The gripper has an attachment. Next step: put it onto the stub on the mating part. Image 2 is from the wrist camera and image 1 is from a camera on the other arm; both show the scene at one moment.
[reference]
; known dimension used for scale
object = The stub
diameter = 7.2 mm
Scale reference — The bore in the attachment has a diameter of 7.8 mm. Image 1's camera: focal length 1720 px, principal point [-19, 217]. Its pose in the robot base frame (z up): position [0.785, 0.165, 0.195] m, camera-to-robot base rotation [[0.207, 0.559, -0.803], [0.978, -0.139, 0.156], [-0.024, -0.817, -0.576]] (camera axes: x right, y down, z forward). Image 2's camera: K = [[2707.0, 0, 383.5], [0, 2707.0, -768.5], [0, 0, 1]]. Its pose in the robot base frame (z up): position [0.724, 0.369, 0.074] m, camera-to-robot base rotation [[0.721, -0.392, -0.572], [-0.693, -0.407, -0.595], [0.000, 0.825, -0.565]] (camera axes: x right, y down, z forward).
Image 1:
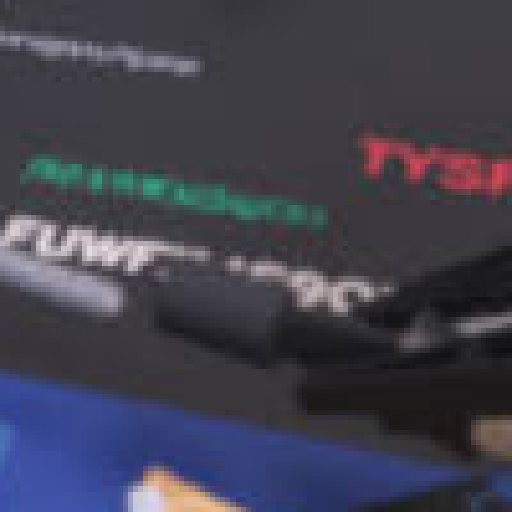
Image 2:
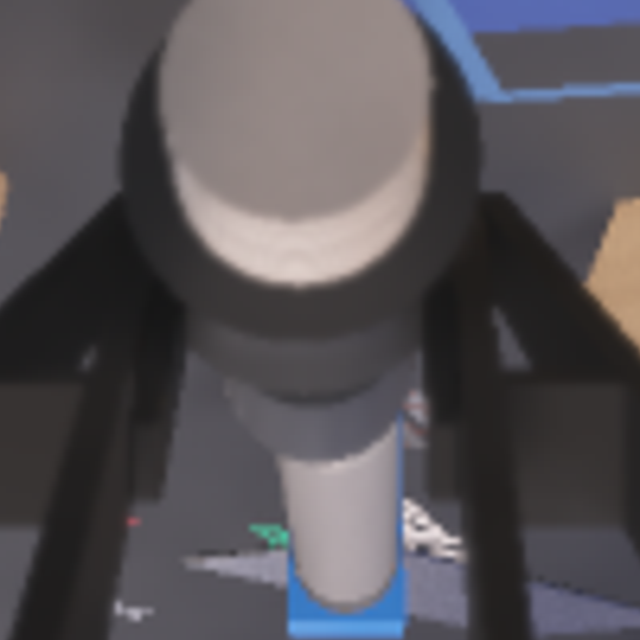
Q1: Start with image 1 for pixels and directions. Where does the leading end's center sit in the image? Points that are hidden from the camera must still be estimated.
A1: [172, 291]
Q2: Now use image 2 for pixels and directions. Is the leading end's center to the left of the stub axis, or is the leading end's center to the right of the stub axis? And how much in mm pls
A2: 0 mm
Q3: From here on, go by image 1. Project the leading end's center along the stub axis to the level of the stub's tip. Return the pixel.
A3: [123, 275]
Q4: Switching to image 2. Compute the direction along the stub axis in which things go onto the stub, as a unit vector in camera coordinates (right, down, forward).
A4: [0.00, 0.57, 0.83]
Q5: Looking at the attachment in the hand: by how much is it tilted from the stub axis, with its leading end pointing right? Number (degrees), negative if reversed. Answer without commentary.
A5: 0
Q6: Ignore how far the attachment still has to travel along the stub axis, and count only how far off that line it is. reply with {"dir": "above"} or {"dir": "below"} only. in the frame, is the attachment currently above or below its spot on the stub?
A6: {"dir": "below"}
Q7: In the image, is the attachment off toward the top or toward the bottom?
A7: Bottom
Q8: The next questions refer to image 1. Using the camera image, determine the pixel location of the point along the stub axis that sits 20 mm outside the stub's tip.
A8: [239, 352]
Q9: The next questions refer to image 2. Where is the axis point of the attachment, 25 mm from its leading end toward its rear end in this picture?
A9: [311, 268]
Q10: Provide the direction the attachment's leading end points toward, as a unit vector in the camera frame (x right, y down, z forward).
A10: [0.00, 0.57, 0.83]
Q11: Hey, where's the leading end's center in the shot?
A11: [319, 361]
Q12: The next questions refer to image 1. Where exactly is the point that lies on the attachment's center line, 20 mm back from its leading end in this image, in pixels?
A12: [294, 333]
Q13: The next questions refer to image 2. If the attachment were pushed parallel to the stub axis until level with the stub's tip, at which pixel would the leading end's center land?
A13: [321, 387]
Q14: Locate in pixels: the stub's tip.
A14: [327, 284]
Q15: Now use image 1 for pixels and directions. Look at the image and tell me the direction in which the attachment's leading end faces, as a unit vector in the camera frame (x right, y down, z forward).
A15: [-0.85, -0.29, 0.44]
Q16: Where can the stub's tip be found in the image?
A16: [122, 310]
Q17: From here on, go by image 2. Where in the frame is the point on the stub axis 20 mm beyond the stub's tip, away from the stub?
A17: [321, 209]
